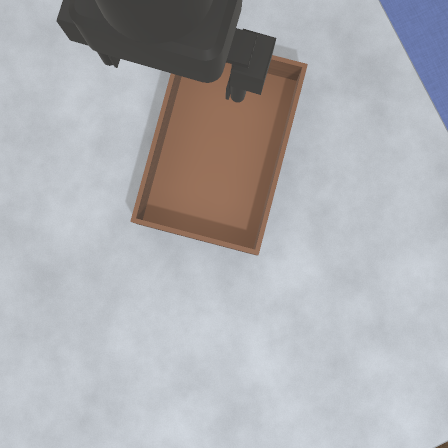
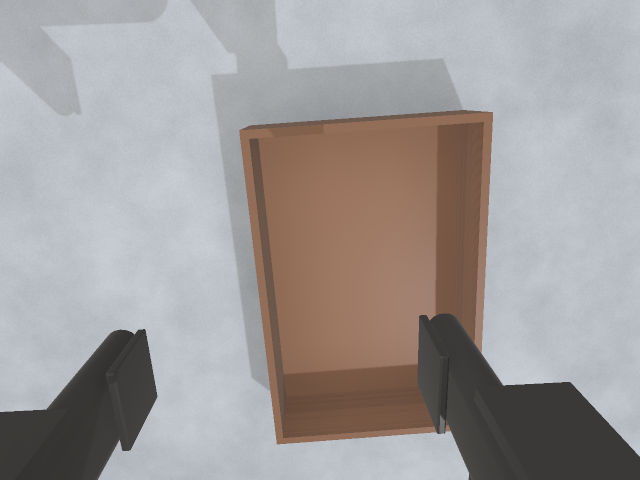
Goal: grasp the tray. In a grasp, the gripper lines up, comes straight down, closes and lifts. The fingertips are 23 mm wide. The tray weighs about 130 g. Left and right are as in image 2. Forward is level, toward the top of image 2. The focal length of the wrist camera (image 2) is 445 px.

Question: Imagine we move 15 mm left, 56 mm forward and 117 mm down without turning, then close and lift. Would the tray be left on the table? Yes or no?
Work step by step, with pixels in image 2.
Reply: Open fingertips: (185, 136) and (340, 130)
Their height above the table: 10 mm
Way in: a finger hits the tray at (347, 128).
Answer: Yes

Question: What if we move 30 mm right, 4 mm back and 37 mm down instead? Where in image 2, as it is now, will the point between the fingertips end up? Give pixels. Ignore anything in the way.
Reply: (369, 310)

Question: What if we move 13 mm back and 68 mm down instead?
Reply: (293, 298)

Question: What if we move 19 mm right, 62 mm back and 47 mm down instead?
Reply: (336, 420)

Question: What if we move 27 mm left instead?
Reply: (192, 357)
